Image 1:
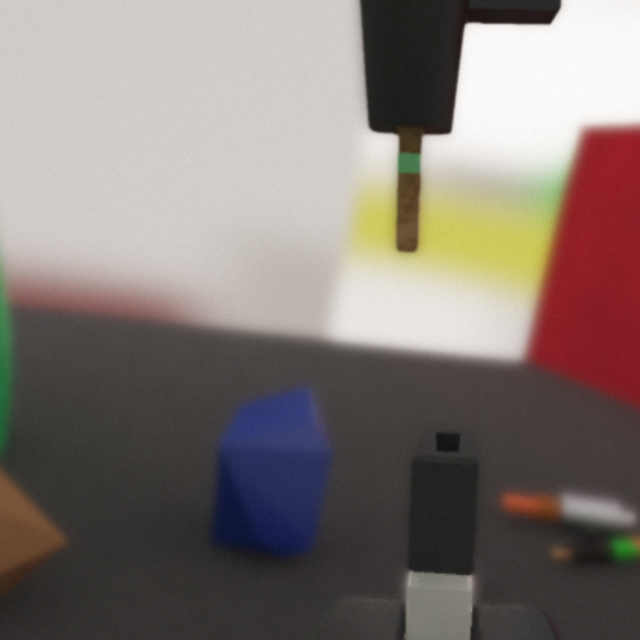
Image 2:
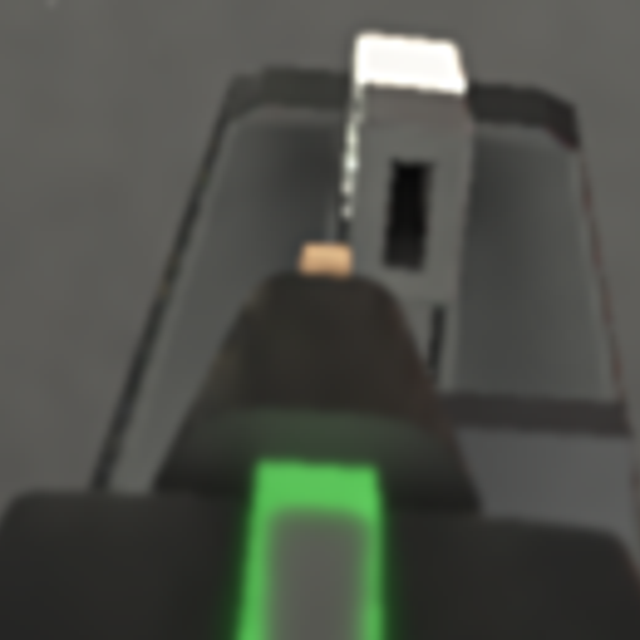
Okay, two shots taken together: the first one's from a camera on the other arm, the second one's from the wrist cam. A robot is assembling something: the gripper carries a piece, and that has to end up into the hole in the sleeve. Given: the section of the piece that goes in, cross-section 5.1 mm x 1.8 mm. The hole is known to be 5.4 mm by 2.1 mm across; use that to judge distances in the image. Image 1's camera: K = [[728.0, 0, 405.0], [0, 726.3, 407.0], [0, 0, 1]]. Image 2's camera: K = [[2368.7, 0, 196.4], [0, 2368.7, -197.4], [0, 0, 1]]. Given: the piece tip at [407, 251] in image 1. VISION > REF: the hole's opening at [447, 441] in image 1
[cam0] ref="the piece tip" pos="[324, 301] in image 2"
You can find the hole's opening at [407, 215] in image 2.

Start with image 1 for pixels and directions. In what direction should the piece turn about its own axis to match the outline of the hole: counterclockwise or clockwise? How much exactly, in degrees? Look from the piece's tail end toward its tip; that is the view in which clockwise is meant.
3° clockwise

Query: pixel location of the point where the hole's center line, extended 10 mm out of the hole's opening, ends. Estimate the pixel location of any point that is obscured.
[452, 324]

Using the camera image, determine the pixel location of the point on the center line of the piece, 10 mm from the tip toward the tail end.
[411, 117]

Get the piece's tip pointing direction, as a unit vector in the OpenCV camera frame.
[-0.03, 0.96, 0.27]

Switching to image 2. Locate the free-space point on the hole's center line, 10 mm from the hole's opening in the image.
[412, 272]

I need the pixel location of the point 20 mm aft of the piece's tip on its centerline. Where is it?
[316, 482]

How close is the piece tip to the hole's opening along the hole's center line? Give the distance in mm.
15.7 mm

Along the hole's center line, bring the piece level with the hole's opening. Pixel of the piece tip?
[328, 207]

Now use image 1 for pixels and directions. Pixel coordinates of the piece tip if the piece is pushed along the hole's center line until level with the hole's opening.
[402, 439]
